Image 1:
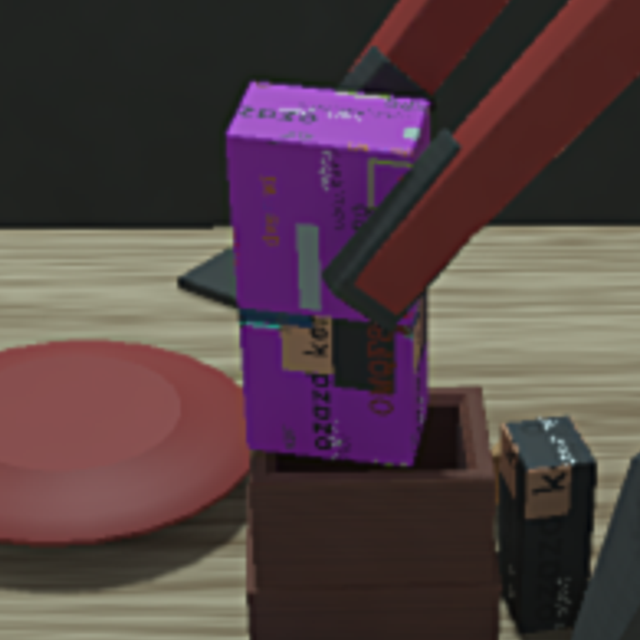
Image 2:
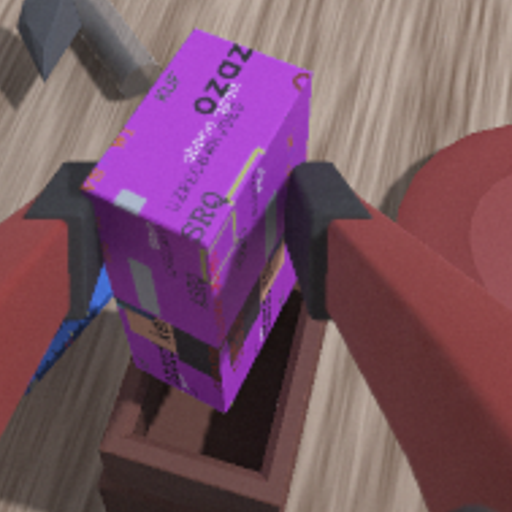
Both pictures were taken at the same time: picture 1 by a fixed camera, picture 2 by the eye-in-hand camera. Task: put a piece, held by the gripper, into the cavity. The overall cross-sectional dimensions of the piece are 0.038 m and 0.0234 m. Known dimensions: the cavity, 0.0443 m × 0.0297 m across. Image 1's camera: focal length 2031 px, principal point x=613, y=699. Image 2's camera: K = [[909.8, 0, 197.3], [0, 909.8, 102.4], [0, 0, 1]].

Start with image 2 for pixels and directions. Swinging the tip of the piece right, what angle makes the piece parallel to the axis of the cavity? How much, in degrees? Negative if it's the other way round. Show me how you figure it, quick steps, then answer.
Tip at x=219, y=319
50 mm back along its center line: x=209, y=214
If it were straight, that would be at x=226, y=220
The difference has a component of 17.9 px left
At about 5.21 px/mm, that's 17.9 / 5.21 = 3.4 mm
Its rear end leans asin(3.4 / 50) = 4° that way, so its tip points right
=> -4

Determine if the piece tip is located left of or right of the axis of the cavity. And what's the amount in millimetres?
1.5 mm left

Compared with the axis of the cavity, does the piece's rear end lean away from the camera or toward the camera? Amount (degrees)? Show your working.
If it were straight, the piece would be seen about 22° from end-on
It's seen about 23° from end-on
Its rear end leans 23 - 22 = 1° away from the camera, so its tip points toward the camera
=> 1 degree away

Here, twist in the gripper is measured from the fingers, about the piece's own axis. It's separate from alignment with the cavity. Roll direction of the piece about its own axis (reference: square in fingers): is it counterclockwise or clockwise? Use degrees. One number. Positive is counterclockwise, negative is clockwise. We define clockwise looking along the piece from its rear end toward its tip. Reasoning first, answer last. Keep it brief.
Across its tip, its midline runs from x=178, y=299 to x=262, y=341
Square in the fingers, that would run from x=172, y=321 to x=267, y=318
So it's rolled about 29° clockwise
=> -29

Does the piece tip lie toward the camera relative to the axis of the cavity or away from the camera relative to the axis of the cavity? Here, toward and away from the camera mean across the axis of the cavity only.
Away

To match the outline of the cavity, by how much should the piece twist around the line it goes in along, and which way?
Anticlockwise, 12°.

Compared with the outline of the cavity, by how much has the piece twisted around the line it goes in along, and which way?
Clockwise, 12°.

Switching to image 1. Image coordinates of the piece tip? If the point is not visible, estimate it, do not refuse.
x=339, y=428

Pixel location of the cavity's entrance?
x=369, y=432

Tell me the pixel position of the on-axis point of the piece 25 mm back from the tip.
x=336, y=338

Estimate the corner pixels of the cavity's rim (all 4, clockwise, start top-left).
x=274, y=400, x=459, y=398, x=468, y=465, x=275, y=468

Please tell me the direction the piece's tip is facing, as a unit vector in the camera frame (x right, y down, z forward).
[-0.07, 0.72, 0.69]

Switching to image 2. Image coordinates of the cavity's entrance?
x=223, y=356

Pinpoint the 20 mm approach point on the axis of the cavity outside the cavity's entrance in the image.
x=225, y=324

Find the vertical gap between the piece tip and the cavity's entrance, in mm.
2.9

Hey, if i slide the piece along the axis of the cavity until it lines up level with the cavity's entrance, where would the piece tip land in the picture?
x=219, y=324

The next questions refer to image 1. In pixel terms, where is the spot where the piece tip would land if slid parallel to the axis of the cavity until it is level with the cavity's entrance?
x=339, y=439
